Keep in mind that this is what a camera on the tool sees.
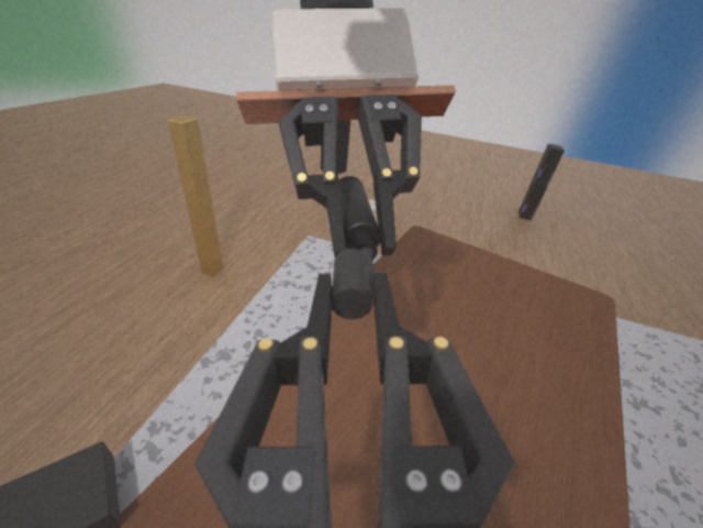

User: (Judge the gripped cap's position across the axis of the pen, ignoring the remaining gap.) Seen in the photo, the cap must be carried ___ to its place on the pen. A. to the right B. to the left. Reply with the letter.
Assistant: A
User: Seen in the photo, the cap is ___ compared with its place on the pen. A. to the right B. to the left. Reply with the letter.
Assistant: B
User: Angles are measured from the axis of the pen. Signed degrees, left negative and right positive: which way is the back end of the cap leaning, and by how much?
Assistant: -7°
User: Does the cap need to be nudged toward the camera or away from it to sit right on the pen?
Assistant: Away from it
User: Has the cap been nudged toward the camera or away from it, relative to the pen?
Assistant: Toward it
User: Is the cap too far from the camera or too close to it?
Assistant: Too close to the camera, by 3.6 mm.
